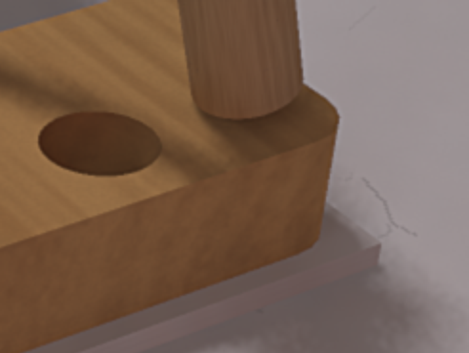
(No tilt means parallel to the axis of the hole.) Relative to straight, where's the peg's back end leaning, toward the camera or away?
It's leaning toward the camera.
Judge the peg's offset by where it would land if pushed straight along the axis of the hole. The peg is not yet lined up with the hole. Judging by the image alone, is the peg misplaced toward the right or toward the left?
Toward the right
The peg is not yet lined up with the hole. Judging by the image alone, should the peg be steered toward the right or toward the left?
Toward the left
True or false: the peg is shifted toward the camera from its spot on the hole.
False
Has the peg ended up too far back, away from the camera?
Yes
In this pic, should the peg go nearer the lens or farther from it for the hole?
Nearer
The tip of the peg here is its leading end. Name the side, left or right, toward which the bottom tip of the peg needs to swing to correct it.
left
